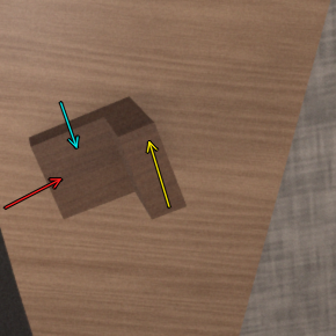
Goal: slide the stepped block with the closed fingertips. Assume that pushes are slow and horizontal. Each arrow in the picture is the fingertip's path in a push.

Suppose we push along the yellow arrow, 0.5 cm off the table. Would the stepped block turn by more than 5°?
Yes.
